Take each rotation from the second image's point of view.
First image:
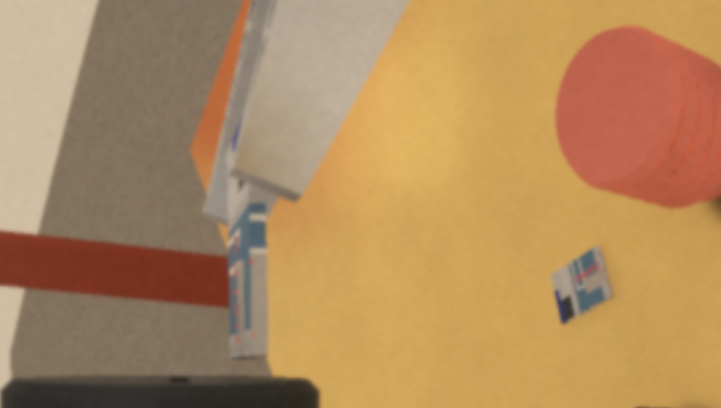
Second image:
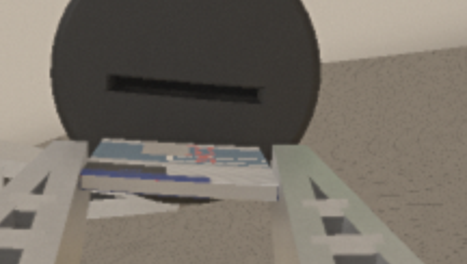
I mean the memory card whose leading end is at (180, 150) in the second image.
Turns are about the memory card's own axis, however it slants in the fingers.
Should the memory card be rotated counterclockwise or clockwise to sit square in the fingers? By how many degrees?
2 degrees counterclockwise
